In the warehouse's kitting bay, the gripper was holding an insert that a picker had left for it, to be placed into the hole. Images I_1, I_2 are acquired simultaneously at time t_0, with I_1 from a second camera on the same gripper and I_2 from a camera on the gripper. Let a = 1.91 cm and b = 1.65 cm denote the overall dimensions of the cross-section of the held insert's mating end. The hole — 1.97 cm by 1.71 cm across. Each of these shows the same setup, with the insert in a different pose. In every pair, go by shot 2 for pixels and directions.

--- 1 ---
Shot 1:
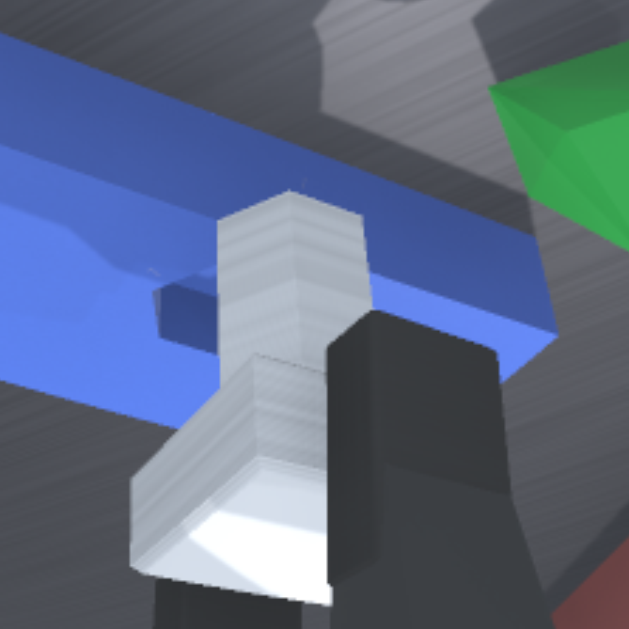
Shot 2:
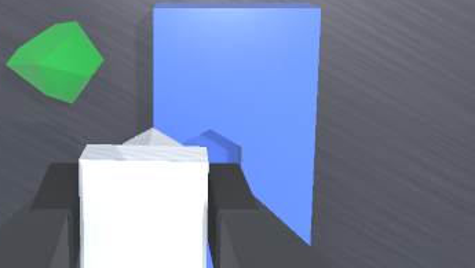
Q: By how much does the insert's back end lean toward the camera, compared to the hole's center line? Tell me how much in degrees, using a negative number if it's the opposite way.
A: +1

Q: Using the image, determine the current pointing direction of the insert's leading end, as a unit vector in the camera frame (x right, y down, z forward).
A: [0.07, -0.14, 0.99]

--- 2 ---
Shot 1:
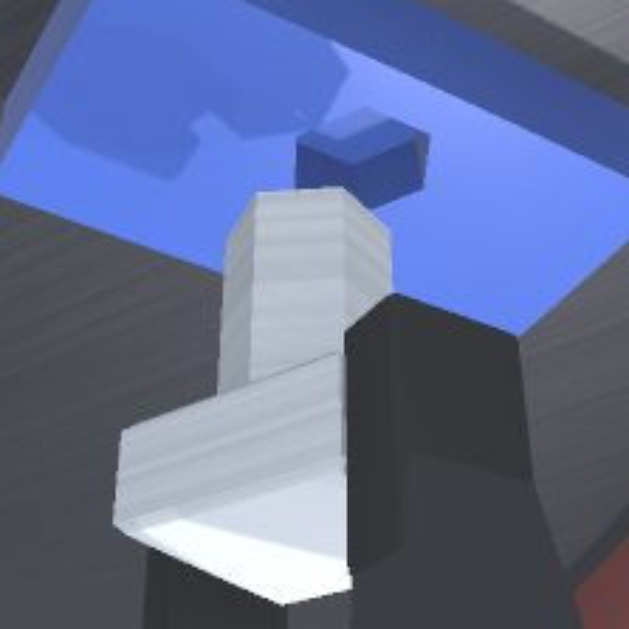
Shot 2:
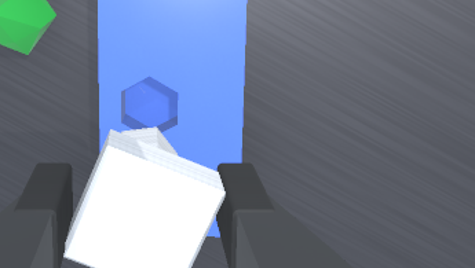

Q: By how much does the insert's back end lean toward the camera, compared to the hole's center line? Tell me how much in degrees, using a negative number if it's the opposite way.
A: +1

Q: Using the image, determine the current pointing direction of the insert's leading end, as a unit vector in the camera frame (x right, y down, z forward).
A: [0.00, -0.18, 0.98]

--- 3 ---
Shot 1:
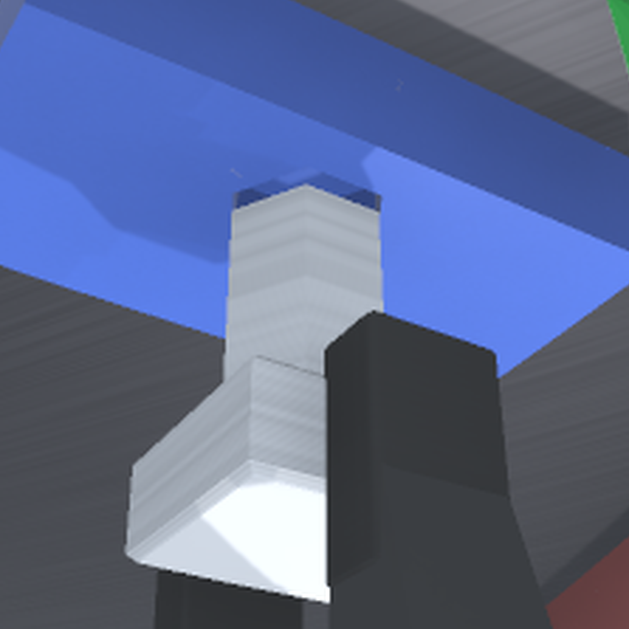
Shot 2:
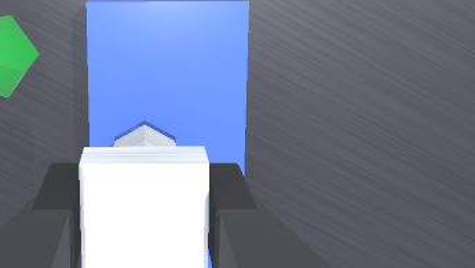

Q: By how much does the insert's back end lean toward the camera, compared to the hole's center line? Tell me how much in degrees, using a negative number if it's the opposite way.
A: 0

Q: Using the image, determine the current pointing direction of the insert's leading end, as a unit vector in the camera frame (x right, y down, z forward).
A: [0.00, -0.18, 0.98]
